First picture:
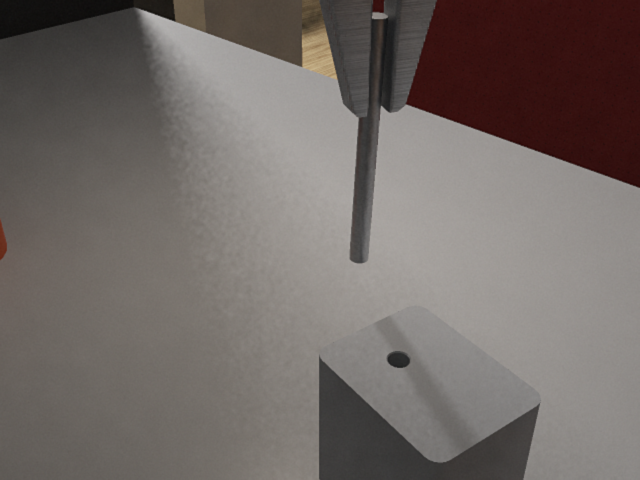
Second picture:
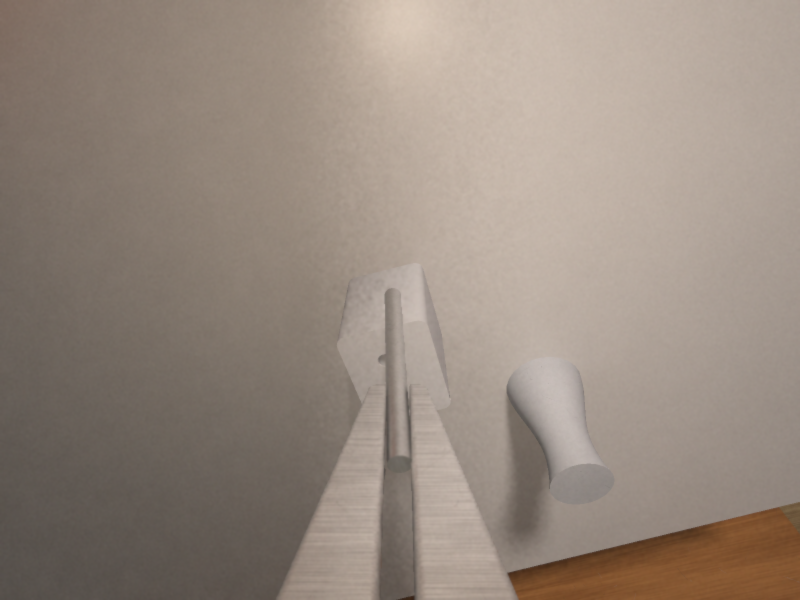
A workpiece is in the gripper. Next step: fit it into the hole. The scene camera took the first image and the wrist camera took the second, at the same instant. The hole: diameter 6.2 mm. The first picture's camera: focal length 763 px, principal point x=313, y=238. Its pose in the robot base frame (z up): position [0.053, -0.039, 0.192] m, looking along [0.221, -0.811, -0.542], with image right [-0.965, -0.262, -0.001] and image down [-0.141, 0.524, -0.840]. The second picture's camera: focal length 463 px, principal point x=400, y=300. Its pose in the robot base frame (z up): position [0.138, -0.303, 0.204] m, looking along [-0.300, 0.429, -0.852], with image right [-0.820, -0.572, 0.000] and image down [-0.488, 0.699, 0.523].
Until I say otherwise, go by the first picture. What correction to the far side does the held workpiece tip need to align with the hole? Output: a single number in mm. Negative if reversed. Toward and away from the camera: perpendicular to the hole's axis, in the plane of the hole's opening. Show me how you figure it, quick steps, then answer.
The first picture: tip at x=358, y=258, hole at x=398, y=359
The second picture: tip at x=392, y=295, hole at x=385, y=360
Let g be the gap along the axis, d the offset away from the first picture's camera, and s the offset to the right in the first picture
s ≈ -13.2 mm
In the first picture it looks 29.6 mm out along the axis: 0.75 g + 0.66 d + 0.03 s = 29.6
In the second picture it looks -23.7 mm out along the axis: 0.63 g - 0.72 d + 0.3 s = -23.7
Solving: g = 9.0 mm, d = 35.3 mm
Answer: -35.3

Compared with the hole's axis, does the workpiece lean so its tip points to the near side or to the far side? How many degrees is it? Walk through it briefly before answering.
Tip at x=358, y=258
50 mm back along its center line: x=370, y=105
If it were straight, that would be at x=364, y=106
The difference has a component of 1.2 px to the far side
At about 1.45 px/mm, that's 1.2 / 1.45 = 0.8 mm
Its rear end leans asin(0.8 / 50) = 1° that way, so its tip points to the near side
Answer: 1° to the near side
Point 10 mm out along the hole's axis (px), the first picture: x=401, y=331
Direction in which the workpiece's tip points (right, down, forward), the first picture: [-0.03, 0.85, 0.53]
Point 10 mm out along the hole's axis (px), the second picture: x=385, y=376
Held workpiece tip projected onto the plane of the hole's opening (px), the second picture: x=393, y=283
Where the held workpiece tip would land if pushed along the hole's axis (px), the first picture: x=357, y=281
